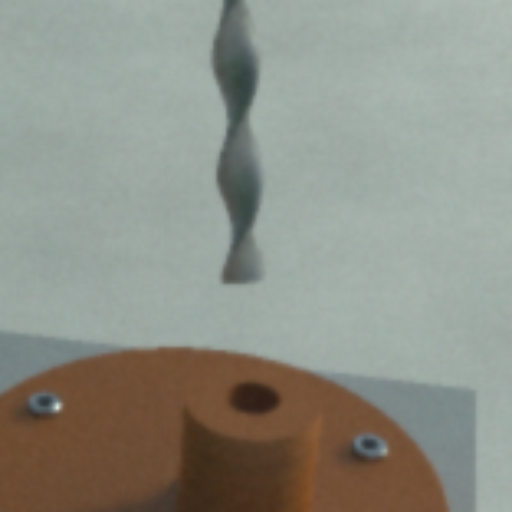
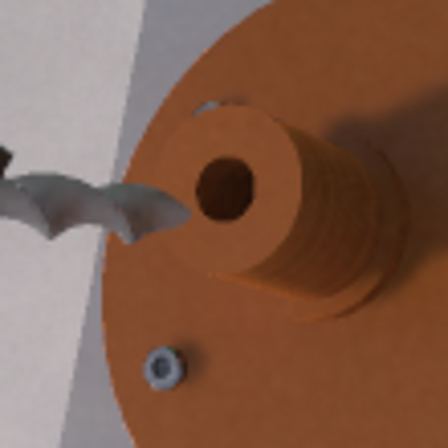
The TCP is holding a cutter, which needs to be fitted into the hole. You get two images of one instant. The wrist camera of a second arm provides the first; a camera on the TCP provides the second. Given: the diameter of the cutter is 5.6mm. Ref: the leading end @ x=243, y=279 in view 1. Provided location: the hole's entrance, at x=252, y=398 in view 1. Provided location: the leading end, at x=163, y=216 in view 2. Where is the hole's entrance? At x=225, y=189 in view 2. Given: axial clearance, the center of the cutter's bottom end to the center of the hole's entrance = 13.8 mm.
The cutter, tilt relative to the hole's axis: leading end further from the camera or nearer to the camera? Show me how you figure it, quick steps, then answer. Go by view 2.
Leading end at x=163, y=216
20 mm back along its center line: x=51, y=206
If it were straight, that would be at x=31, y=172
The difference has a component of 27.2 px nearer to the camera
At about 10.19 px/mm, that's 27.2 / 10.19 = 2.7 mm
Its rear end leans asin(2.7 / 20) = 8° that way, so its leading end points further from the camera
Answer: Further
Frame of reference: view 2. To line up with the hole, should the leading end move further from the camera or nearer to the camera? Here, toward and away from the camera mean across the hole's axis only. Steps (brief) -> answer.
View 2: leading end at x=163, y=216, hole at x=225, y=189
View 1: leading end at x=243, y=279, hole at x=252, y=398
Let g be the gap along the axis, d the offset away from view 2's camera, and s the offset downward in view 2
s ≈ 4.5 mm
In view 2 it looks 4.4 mm out along the axis: 0.54 g + 0.84 d - 0.02 s = 4.4
In view 1 it looks 14.1 mm out along the axis: 0.81 g - 0.13 d + 0.57 s = 14.1
Solving: g = 13.7 mm, d = -3.5 mm
Answer: Further
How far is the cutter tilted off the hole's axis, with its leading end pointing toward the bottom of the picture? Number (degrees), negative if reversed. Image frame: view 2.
-6
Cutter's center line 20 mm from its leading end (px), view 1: x=238, y=120
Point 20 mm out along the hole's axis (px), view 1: x=265, y=258
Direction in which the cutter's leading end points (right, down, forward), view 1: [0.09, 0.89, 0.45]
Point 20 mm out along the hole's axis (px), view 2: x=110, y=146
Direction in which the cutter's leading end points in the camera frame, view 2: [0.22, -0.08, 0.97]
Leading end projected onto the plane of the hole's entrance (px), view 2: x=239, y=242
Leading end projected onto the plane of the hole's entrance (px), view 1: x=236, y=372
